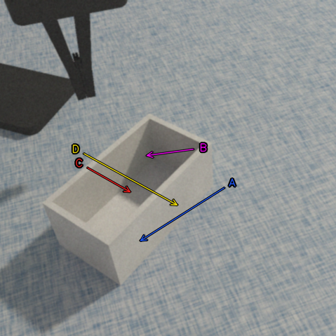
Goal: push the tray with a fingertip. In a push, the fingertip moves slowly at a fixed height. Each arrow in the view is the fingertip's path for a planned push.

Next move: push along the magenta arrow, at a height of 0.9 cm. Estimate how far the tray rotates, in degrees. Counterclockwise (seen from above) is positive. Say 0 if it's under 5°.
21
